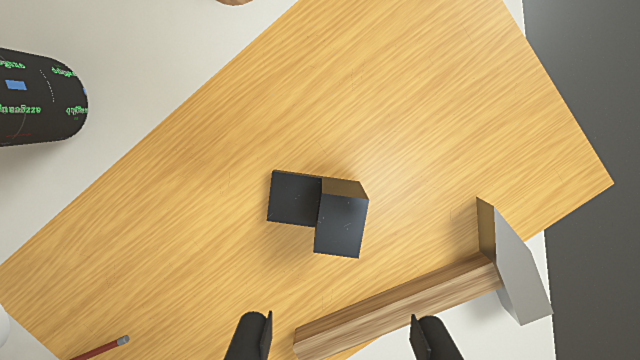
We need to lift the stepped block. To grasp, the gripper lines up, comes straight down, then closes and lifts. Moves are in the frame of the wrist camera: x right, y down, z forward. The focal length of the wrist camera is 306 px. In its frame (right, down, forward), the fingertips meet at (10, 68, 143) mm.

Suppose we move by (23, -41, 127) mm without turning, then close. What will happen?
A finger hits the stepped block on the way in.

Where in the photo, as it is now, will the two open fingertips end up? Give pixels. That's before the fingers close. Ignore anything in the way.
(321, 209) and (393, 211)

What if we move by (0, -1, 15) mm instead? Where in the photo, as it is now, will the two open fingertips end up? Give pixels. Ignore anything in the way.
(276, 308) and (401, 311)

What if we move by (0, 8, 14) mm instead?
(276, 327) and (402, 330)

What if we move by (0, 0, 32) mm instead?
(281, 297) and (393, 299)
